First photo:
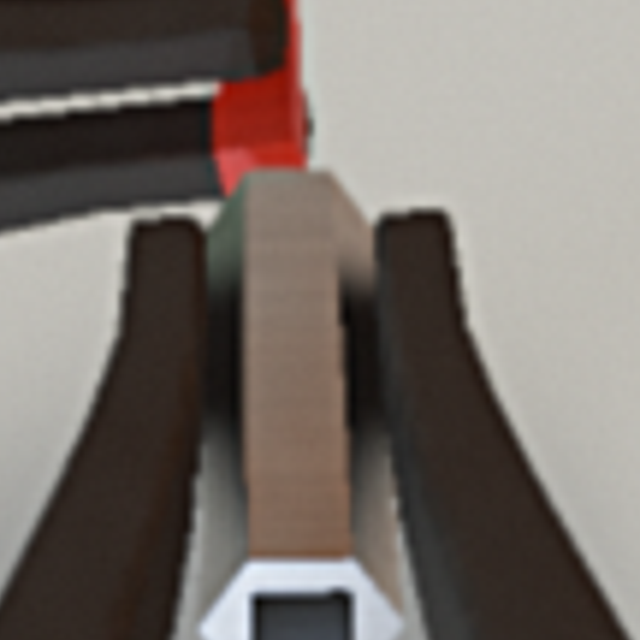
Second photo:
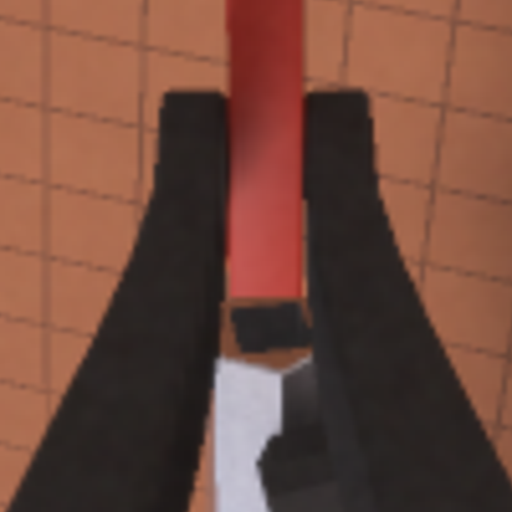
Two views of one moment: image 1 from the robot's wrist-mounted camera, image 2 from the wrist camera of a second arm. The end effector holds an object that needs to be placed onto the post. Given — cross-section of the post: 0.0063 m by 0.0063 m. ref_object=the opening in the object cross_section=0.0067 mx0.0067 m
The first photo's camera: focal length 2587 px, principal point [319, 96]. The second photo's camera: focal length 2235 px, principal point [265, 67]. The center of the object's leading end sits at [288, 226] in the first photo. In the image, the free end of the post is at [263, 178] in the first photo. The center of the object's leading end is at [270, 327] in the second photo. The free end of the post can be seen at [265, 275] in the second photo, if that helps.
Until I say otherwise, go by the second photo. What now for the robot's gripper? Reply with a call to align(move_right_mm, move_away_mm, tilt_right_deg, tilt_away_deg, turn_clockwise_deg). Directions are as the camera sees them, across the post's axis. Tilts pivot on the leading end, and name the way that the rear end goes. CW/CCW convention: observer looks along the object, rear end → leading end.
align(-0.4, -2.0, 0, 0, -9)
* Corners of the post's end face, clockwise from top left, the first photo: [216, 152], [295, 139], [309, 203], [231, 216]
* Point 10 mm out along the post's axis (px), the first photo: [264, 255]
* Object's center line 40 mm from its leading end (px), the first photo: [301, 601]
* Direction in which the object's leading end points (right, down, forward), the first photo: [-0.03, -0.56, 0.83]
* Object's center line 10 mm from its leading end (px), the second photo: [270, 412]
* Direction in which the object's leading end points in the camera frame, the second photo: [0.00, -0.85, -0.53]
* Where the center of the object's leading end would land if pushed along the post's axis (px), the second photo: [270, 261]
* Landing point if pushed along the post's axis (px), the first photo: [286, 170]

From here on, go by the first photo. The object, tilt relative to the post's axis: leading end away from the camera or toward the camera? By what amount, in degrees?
0°

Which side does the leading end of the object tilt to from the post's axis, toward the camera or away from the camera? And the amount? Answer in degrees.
0°

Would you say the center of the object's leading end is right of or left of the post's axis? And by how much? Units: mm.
Right, 1.9 mm

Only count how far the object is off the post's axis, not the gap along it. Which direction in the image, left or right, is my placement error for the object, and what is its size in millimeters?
Right, 1.9 mm

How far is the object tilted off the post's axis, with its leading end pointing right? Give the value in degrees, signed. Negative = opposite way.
0
